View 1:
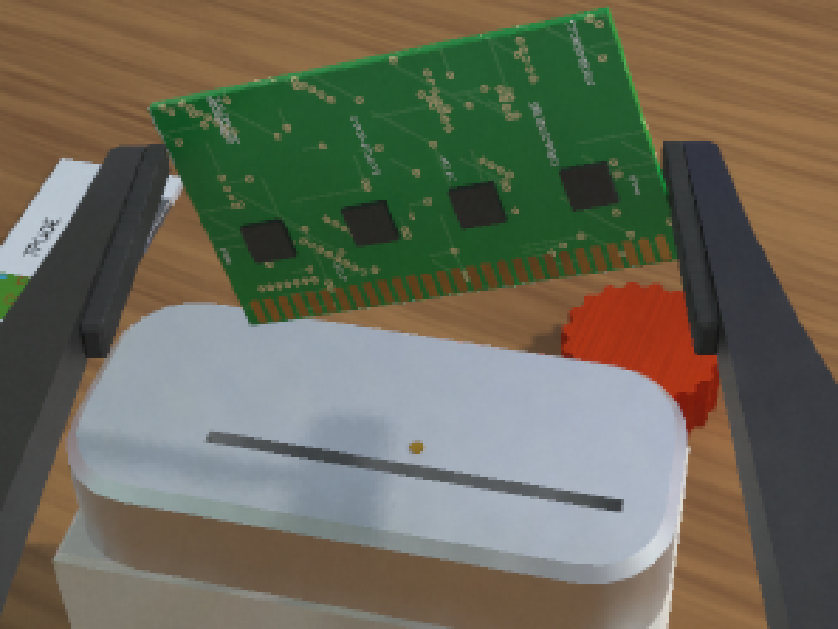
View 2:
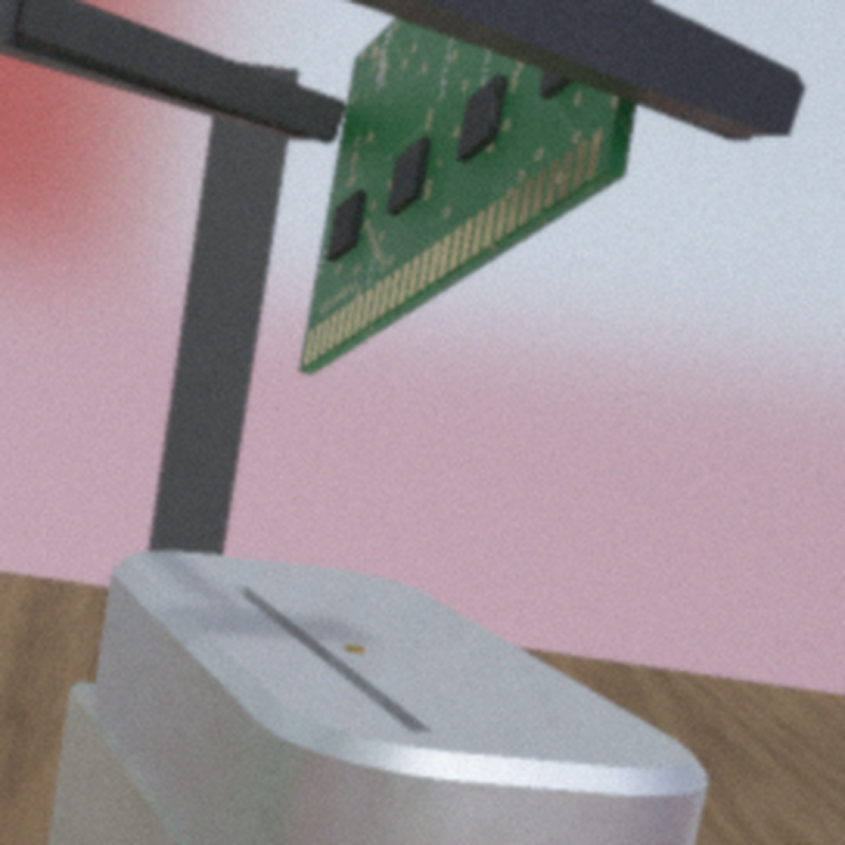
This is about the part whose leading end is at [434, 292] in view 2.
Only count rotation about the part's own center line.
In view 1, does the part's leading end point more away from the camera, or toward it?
away
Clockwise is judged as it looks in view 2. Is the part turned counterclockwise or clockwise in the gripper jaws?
counterclockwise
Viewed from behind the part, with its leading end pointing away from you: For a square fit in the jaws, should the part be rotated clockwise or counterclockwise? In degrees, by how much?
counterclockwise, 11 degrees
